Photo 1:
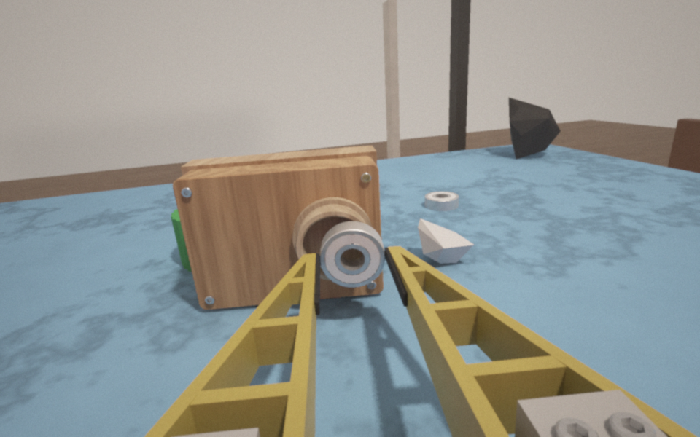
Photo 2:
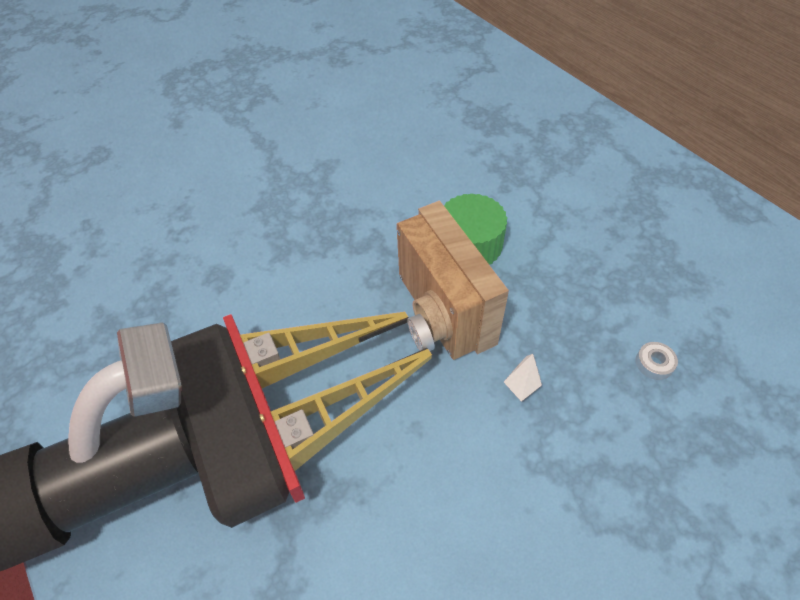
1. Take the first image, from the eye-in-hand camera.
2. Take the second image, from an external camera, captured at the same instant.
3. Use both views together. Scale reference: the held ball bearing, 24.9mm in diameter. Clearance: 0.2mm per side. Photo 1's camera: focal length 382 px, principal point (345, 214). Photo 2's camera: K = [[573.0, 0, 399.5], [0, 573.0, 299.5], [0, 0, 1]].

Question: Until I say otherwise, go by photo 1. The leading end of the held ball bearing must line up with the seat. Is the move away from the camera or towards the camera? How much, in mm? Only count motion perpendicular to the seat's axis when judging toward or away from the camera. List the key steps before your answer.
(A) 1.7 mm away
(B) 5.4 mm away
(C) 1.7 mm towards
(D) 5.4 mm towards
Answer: Photo 1: leading end at (352, 250), seat at (334, 247)
Photo 2: leading end at (426, 331), seat at (423, 321)
Let g be the gap along the axis, d the offset away from photo 1's camera, and s the offset to the right in photo 1
s ≈ 6.9 mm
In photo 1 it looks 1.8 mm out along the axis: 0.41 g + 0.91 d - 0.05 s = 1.8
In photo 2 it looks 0.8 mm out along the axis: 0.97 g + 0.21 d - 0.14 s = 0.8
Solving: g = 1.5 mm, d = 1.7 mm
Answer: C
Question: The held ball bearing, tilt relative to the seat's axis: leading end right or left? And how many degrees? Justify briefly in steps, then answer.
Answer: Leading end at (352, 250)
10 mm back along its center line: (352, 262)
If it were straight, that would be at (354, 261)
The difference has a component of 1.6 px left
At about 2.68 px/mm, that's 1.6 / 2.68 = 0.6 mm
Its tail end leans asin(0.6 / 10) = 3° that way, so its leading end points right
Answer: 3° right
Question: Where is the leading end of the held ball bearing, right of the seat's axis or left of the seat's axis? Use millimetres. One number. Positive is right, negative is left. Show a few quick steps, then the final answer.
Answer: Leading end at (352, 250), seat at (334, 247)
Gap along the axis ≈ 1.5 mm
Pushed straight in, it lands at (351, 248)
Its miss has a component of 17.3 px right
Scale that way ≈ 2.5 px/mm
Offset = 17.3 / 2.5 = 6.9 mm
Answer: 6.9
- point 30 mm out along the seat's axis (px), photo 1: (337, 284)
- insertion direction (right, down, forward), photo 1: [-0.06, -0.33, 0.94]
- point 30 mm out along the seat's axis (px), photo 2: (381, 339)
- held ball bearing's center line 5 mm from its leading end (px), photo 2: (419, 334)
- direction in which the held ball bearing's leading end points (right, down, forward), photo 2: [0.92, -0.36, 0.17]
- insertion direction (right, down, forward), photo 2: [0.89, -0.38, 0.23]
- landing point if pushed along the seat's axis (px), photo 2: (428, 330)
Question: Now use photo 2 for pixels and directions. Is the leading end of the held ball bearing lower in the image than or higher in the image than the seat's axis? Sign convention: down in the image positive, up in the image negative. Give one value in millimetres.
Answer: 6.7
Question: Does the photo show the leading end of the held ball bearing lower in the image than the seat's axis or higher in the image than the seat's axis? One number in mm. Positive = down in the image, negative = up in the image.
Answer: 6.7
